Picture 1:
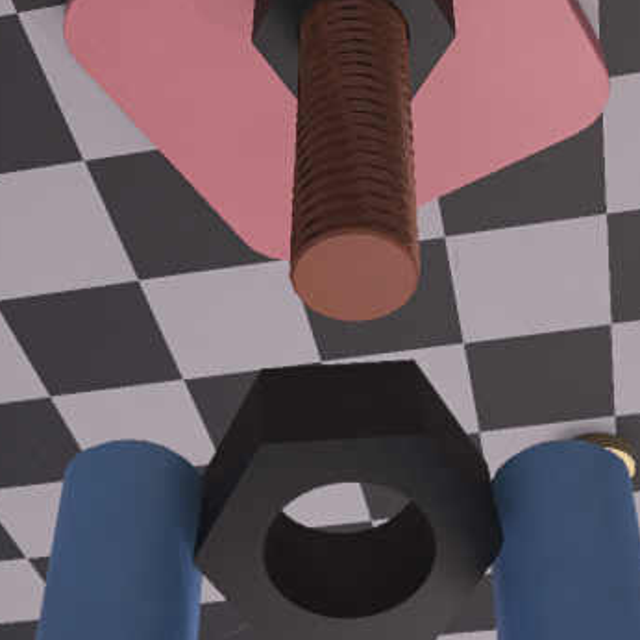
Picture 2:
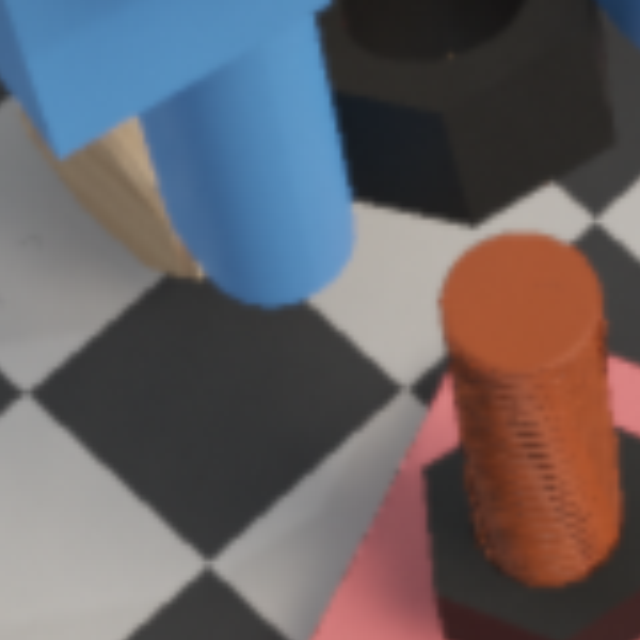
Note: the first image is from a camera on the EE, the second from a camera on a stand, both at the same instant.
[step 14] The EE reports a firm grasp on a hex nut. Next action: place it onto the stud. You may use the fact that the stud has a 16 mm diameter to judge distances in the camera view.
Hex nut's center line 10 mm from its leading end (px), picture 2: [443, 28]
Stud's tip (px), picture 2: [519, 300]
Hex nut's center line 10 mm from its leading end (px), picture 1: [348, 529]
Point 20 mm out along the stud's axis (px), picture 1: [355, 407]
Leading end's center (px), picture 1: [343, 470]
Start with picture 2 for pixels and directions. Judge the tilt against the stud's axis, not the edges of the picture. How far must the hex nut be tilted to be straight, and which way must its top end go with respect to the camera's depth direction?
18 degrees, top end toward the camera
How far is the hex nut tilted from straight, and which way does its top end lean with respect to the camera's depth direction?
18 degrees, top end away from the camera
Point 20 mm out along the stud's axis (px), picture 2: [506, 194]
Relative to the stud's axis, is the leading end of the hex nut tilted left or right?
Right
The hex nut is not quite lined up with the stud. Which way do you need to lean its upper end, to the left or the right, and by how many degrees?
To the right, 6°
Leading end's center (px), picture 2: [466, 115]
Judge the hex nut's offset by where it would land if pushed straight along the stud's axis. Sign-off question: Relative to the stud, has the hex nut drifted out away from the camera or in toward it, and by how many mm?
Out away from the camera, 2.2 mm
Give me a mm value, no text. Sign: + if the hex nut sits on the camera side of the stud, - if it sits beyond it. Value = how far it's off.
-2.2
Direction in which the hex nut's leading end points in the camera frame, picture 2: [0.14, 0.62, 0.77]
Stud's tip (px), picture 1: [354, 279]
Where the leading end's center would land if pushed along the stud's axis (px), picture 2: [490, 283]
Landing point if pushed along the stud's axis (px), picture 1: [343, 260]
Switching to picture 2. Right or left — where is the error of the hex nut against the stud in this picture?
Left
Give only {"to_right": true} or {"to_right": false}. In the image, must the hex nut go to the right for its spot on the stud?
{"to_right": true}
